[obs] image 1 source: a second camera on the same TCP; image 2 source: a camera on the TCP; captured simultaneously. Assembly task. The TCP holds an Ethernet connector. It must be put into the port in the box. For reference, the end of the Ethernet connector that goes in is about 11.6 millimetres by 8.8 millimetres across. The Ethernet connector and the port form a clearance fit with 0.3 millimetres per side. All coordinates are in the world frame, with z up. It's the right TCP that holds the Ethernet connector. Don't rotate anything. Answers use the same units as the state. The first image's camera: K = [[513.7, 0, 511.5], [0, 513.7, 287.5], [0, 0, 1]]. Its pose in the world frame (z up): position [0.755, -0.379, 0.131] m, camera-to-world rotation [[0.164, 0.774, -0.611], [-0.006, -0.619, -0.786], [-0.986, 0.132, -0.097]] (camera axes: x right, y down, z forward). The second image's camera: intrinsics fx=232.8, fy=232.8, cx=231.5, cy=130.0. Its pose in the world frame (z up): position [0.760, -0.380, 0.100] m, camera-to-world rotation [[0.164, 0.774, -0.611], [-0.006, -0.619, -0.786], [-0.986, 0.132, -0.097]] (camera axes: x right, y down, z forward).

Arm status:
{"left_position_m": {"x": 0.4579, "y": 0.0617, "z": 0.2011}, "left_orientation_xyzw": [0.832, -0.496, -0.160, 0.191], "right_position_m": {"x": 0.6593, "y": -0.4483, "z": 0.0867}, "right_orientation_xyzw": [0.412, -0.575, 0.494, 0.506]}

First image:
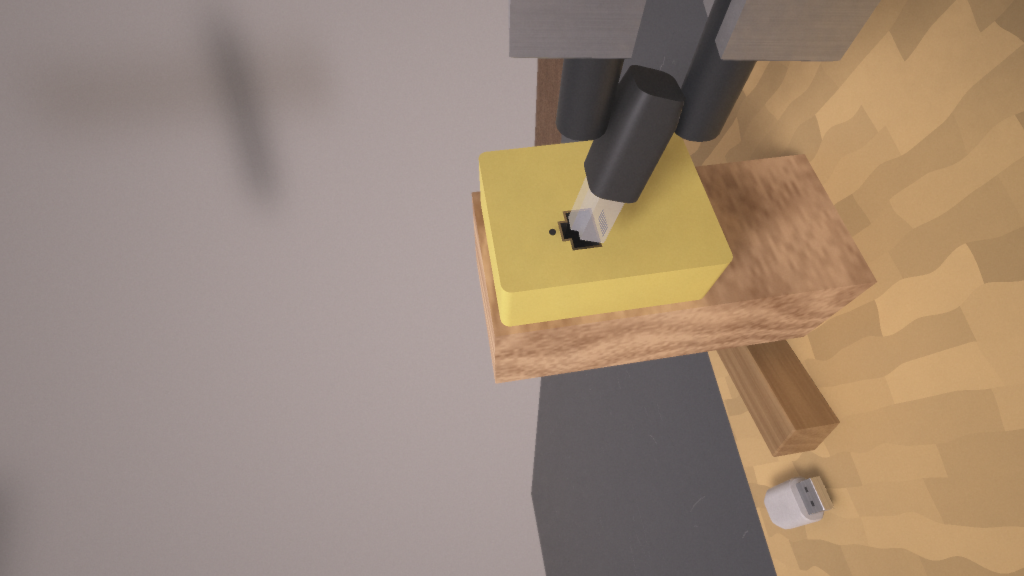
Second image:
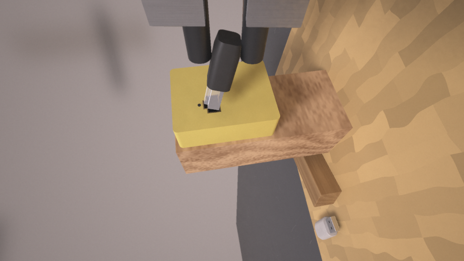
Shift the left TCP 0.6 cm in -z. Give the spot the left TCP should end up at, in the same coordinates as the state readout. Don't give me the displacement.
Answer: {"x": 0.4579, "y": 0.0617, "z": 0.1951}

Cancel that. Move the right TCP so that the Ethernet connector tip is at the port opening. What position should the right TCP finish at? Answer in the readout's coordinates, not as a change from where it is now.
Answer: {"x": 0.6544, "y": -0.4538, "z": 0.0867}
